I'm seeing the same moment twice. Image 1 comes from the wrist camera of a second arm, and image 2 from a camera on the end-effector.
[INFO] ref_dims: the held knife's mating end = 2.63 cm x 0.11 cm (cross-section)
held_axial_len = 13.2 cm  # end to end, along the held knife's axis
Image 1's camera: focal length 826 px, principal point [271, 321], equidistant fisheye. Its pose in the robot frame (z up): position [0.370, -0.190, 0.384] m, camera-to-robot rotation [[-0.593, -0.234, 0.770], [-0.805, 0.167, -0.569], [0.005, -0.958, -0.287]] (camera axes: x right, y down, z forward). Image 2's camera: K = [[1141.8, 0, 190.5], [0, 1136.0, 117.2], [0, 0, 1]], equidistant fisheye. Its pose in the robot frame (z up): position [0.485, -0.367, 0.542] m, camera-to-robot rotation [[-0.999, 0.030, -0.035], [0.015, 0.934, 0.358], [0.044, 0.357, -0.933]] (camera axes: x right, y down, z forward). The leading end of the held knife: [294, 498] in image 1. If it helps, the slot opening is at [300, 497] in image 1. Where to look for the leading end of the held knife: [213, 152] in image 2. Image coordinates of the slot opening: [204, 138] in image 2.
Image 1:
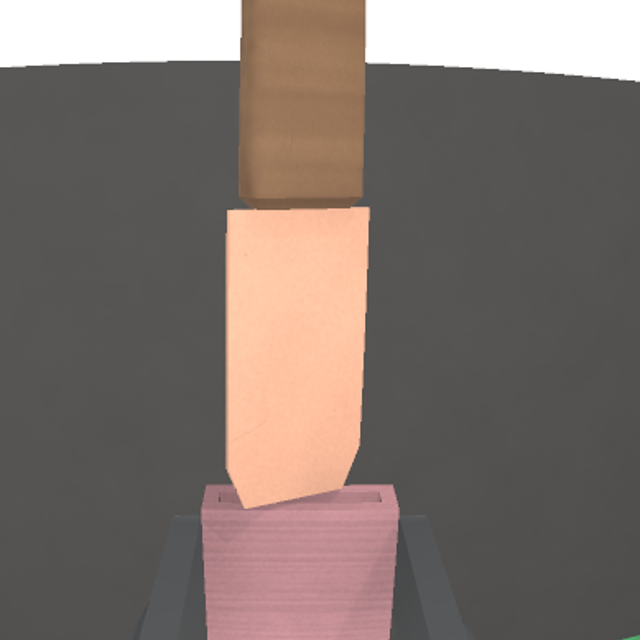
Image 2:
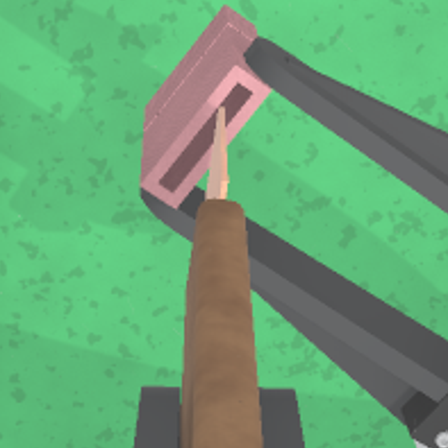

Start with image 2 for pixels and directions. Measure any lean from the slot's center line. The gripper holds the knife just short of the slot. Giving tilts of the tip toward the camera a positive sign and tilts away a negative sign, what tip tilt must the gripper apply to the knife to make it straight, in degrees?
+3°

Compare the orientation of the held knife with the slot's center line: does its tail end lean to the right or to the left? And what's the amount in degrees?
1° left

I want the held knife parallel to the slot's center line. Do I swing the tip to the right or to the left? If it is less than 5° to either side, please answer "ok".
ok

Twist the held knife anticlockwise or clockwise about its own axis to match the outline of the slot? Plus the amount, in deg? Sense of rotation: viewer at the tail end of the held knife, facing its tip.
29° clockwise

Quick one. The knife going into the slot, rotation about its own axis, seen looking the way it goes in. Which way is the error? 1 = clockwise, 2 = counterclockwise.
2

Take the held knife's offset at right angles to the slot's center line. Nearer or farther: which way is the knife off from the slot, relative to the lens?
Farther

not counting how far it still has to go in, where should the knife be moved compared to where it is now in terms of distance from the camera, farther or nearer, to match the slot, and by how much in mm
nearer, 3 mm
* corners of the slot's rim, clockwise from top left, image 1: [220, 491], [379, 491], [381, 502], [218, 502]
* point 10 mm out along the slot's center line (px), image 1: [300, 447]
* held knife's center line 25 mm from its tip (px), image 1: [297, 363]
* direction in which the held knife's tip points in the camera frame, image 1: [-0.02, 0.98, 0.21]
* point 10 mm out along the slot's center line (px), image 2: [206, 156]
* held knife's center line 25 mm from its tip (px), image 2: [213, 194]
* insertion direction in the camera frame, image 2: [-0.02, -0.35, 0.94]
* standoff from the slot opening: 1 mm
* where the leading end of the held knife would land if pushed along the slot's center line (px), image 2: [213, 150]
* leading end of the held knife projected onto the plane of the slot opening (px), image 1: [294, 505]

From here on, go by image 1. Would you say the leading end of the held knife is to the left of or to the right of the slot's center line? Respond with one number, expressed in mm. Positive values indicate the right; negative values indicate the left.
-1
